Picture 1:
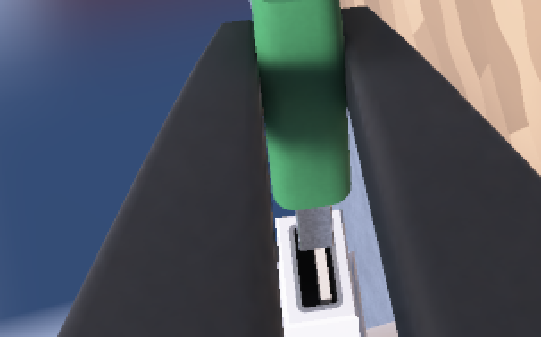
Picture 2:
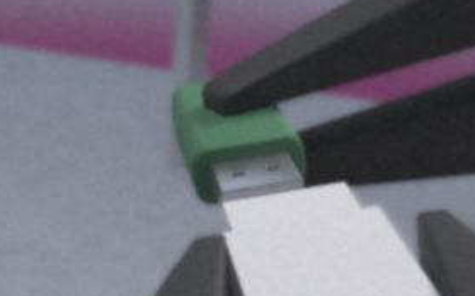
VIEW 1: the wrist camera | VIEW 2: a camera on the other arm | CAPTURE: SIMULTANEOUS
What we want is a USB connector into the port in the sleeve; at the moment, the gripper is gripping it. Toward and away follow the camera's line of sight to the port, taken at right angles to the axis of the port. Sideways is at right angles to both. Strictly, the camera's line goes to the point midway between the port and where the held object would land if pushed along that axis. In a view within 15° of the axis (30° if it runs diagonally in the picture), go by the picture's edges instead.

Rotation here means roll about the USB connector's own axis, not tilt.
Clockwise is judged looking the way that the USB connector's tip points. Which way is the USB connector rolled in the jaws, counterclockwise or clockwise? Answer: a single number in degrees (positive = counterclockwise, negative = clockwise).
0
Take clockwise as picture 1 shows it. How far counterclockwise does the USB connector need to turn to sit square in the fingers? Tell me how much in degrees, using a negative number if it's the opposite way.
0
